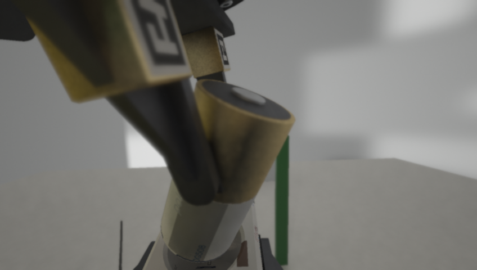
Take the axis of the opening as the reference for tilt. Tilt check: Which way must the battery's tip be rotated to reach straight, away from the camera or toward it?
The tip must be rotated 9° toward the camera.
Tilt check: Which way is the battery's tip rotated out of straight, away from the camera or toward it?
The tip is rotated 9° away from the camera.
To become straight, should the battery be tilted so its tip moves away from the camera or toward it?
It should be tilted so its tip moves toward the camera.
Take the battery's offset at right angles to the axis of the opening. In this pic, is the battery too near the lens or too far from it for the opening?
Too far
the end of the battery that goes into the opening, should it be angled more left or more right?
right
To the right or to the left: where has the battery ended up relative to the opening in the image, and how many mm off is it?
To the left, 1.5 mm
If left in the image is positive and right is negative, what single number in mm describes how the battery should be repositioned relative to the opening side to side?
-1.5 mm
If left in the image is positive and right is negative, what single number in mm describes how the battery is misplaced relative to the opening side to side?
+1.5 mm
